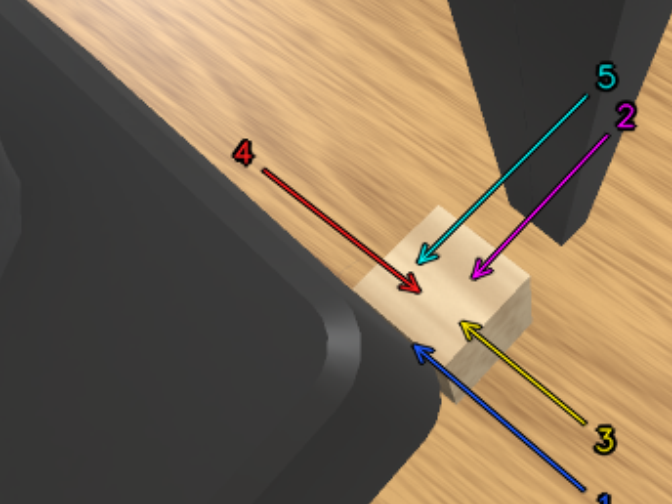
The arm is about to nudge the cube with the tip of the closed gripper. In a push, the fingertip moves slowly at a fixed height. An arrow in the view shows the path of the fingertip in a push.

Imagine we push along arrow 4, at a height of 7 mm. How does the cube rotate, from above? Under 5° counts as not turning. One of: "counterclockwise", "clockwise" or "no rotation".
no rotation
